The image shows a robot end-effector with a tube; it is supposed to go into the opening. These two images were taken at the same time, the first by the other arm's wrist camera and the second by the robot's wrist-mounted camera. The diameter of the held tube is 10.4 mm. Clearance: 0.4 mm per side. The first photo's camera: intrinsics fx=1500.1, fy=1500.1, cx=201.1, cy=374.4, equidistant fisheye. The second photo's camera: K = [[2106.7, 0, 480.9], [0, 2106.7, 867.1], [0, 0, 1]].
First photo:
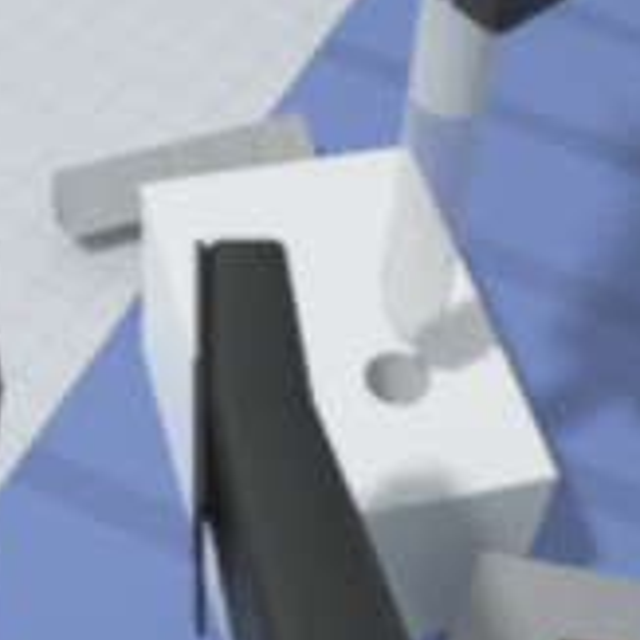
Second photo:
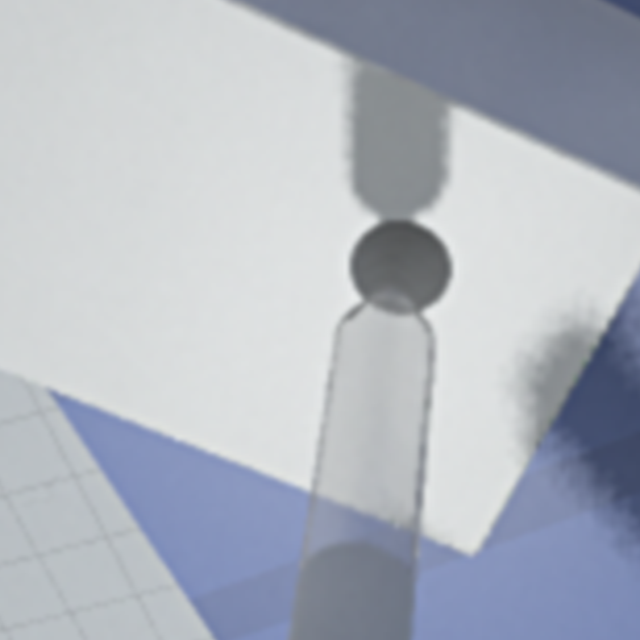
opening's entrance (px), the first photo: [397, 378]
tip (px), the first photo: [406, 338]
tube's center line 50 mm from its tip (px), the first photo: [447, 96]
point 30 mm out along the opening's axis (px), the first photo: [423, 252]
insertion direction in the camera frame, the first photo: [-0.03, 0.61, 0.79]
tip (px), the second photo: [390, 298]
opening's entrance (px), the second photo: [400, 268]
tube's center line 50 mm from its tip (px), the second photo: [356, 585]
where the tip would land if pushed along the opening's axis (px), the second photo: [393, 258]
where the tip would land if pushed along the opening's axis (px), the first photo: [399, 371]

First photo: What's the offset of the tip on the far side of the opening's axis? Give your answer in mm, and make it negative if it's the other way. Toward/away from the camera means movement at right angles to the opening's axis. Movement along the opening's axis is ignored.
1.4

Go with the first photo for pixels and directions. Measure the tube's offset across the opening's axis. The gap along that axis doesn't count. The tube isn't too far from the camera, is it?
Yes, it is.

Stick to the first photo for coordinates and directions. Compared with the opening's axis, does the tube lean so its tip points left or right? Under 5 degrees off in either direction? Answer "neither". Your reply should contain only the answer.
neither

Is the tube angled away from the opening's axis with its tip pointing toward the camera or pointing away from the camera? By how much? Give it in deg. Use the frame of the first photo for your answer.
0 degrees
